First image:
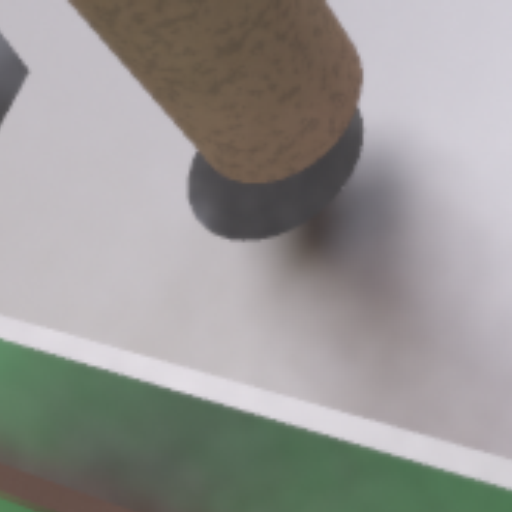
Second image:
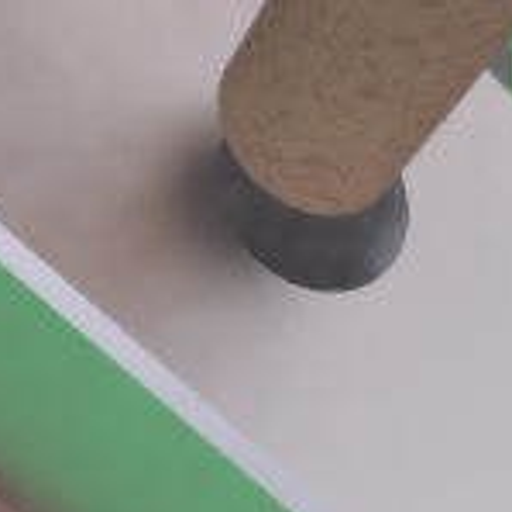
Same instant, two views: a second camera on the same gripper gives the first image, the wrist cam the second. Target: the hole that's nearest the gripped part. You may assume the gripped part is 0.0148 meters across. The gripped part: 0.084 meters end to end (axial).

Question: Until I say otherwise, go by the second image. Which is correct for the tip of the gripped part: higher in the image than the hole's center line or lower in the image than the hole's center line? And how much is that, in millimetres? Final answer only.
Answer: 1.3 mm higher
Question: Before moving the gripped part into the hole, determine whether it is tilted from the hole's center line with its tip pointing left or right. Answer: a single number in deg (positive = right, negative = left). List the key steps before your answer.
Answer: Tip at [303, 135]
10 mm back along its center line: [348, 71]
If it were straight, that would be at [346, 85]
The difference has a component of 2.9 px right
At about 13.19 px/mm, that's 2.9 / 13.19 = 0.2 mm
Its rear end leans asin(0.2 / 10) = 1° that way, so its tip points left
Answer: -1
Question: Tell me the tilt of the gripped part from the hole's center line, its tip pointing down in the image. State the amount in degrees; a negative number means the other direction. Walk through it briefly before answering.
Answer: Tip at [303, 135]
10 mm back along its center line: [348, 71]
If it were straight, that would be at [346, 85]
The difference has a component of 15.7 px up in the image
At about 12.91 px/mm, that's 15.7 / 12.91 = 1.2 mm
Its rear end leans asin(1.2 / 10) = 7° that way, so its tip points down in the image
Answer: 7
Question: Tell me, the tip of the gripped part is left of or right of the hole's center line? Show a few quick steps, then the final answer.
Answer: Tip at [303, 135], hole at [315, 193]
Gap along the axis ≈ 7.2 mm
Pushed straight in, it lands at [274, 168]
Its miss has a component of 41.8 px left
Scale that way ≈ 11.97 px/mm
Offset = 41.8 / 11.97 = 3.5 mm
Answer: left
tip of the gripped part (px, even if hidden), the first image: [283, 110]
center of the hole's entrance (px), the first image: [272, 159]
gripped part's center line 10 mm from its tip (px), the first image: [240, 52]
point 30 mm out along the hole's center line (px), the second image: [456, 44]
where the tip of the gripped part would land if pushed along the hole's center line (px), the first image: [311, 156]
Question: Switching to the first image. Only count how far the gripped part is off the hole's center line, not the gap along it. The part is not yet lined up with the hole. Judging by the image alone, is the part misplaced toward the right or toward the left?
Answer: Toward the right
